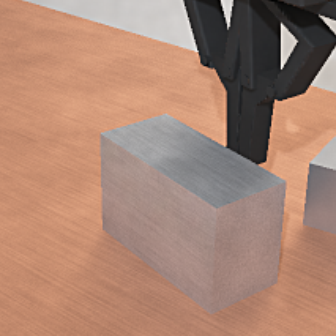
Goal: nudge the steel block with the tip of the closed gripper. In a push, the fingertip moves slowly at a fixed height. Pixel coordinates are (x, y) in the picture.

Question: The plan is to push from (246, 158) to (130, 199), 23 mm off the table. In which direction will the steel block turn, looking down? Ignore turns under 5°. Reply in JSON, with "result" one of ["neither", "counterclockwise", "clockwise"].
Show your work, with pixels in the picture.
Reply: In the picture, it goes mostly left.
The center of mass is at (187, 207).
The push's line passes above the center of mass.
Pushing left, above the center of mass, turns it counterclockwise.
Answer: {"result": "counterclockwise"}
